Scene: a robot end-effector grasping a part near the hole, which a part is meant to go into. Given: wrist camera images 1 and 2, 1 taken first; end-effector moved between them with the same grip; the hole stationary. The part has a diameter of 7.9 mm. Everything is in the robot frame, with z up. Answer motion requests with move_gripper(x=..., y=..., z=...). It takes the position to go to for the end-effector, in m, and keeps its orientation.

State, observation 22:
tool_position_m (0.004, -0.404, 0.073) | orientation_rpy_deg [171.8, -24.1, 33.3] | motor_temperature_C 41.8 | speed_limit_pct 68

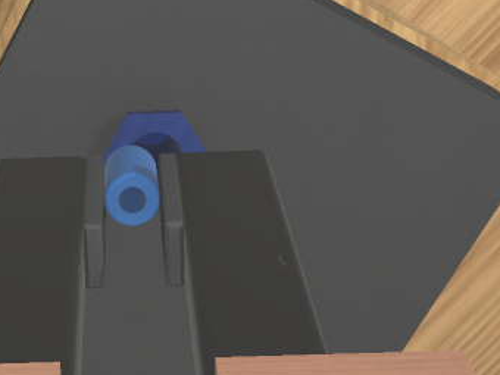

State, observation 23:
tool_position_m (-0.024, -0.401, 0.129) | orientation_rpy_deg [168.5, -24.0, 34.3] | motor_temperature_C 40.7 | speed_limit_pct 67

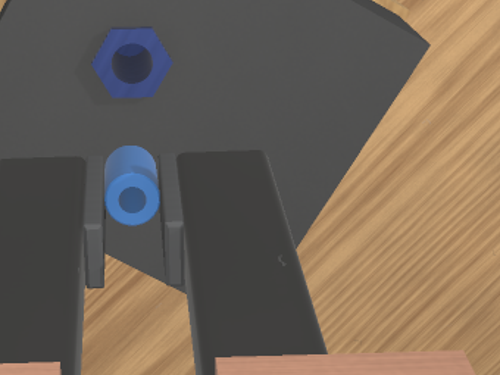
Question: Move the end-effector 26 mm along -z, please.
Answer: move_gripper(x=-0.024, y=-0.401, z=0.103)
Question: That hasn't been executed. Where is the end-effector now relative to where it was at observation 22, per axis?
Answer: (-0.028, 0.003, 0.056)
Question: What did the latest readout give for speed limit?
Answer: 67%
